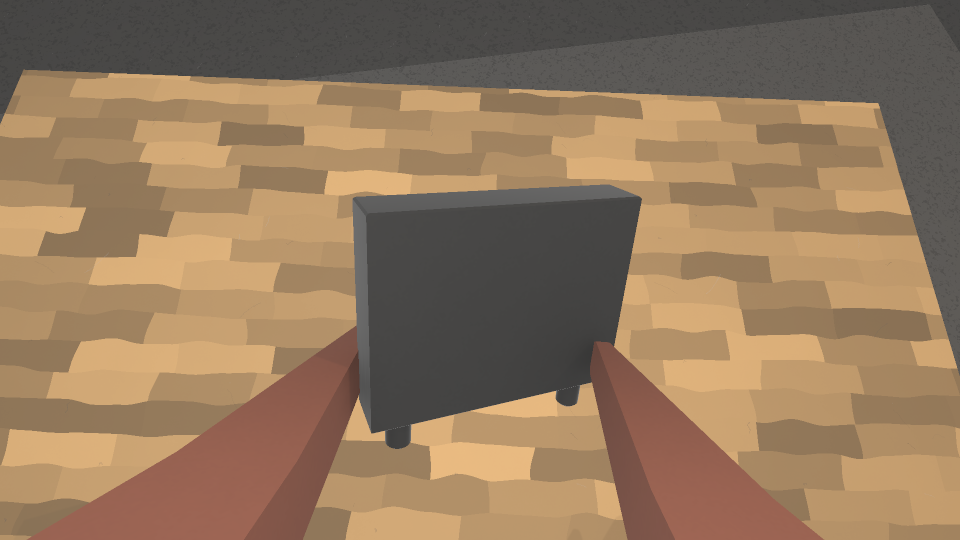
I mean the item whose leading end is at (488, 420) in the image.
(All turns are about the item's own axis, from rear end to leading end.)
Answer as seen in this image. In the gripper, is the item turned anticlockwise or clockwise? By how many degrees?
27 degrees anticlockwise
